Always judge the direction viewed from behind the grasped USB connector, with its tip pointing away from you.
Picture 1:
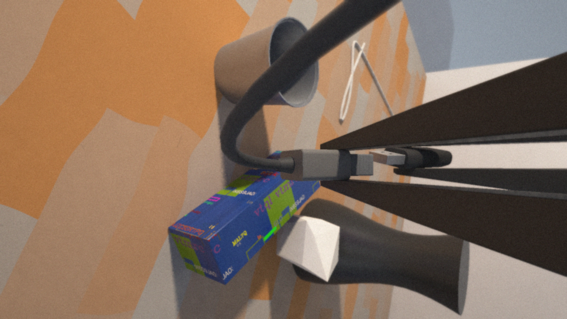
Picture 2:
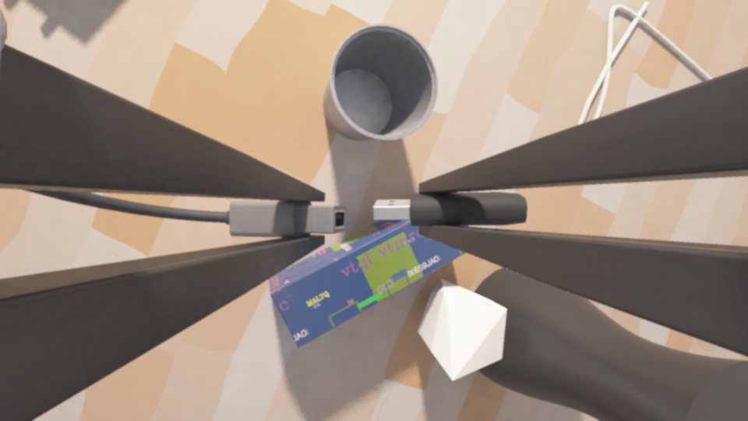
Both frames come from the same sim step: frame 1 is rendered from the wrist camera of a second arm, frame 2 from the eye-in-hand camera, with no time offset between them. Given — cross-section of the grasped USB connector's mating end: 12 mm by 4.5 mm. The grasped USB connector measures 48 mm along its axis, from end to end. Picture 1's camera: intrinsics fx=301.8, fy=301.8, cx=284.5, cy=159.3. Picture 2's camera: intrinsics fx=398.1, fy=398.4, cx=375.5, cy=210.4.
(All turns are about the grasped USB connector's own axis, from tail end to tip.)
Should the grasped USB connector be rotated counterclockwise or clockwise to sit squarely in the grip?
clockwise
